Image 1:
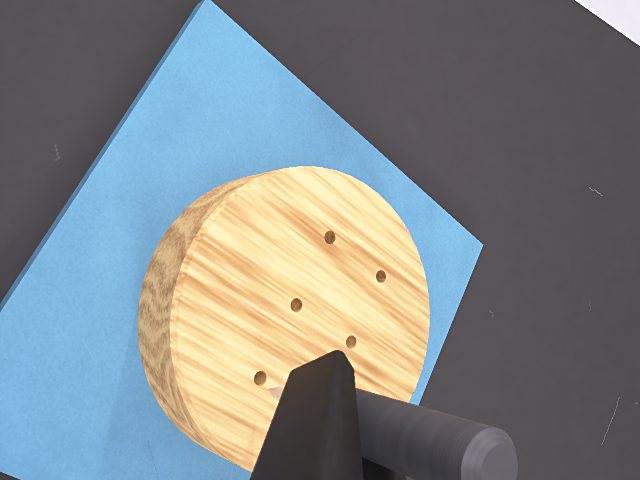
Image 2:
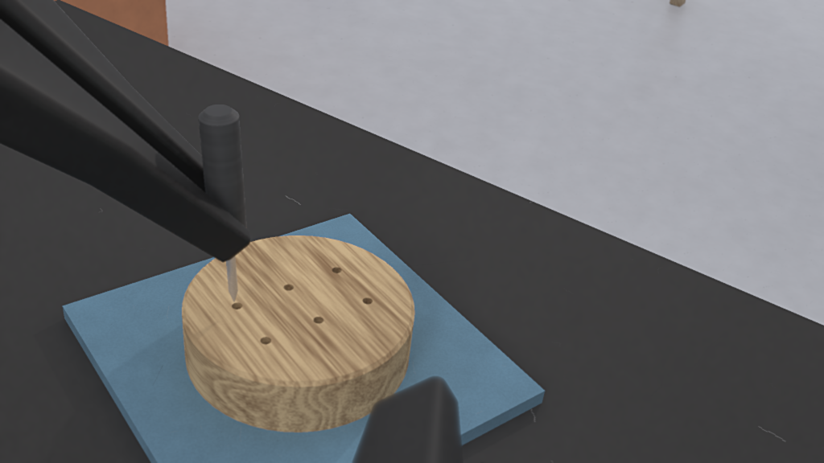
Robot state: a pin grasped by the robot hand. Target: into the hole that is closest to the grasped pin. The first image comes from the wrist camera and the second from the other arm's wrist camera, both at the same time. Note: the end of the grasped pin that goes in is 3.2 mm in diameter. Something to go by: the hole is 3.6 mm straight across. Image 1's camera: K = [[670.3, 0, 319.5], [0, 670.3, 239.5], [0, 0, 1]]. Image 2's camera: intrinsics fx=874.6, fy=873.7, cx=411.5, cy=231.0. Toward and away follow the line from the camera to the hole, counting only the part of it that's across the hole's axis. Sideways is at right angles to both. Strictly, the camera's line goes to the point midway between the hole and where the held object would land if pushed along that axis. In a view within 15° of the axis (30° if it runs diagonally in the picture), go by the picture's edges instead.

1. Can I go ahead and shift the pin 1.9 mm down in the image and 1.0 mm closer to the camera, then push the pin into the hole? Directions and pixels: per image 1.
Not yet. That move goes the wrong way. Swing the pin's tail end 2 degrees farther from the camera, pivoting on its tip. Shift the pin 1.9 mm up in the image and 1.0 mm closer to the camera. Then guide it straight in.
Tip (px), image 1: [268, 389]
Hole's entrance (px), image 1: [260, 378]
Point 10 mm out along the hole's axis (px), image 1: [281, 384]
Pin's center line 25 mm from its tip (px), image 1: [325, 409]
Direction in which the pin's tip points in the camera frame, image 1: [-0.53, 0.02, 0.84]
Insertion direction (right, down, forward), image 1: [-0.57, 0.03, 0.82]
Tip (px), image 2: [234, 301]
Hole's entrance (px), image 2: [237, 305]
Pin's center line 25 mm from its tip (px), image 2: [229, 242]
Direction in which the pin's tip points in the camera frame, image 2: [-0.05, 0.82, 0.57]
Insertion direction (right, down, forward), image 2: [-0.10, 0.81, 0.58]
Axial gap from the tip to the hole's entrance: 3.7 mm
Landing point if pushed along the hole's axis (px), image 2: [234, 309]
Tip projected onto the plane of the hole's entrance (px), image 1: [261, 387]

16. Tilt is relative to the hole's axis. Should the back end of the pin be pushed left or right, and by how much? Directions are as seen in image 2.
Right, 2°

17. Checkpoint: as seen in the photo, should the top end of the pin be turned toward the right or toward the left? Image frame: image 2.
right
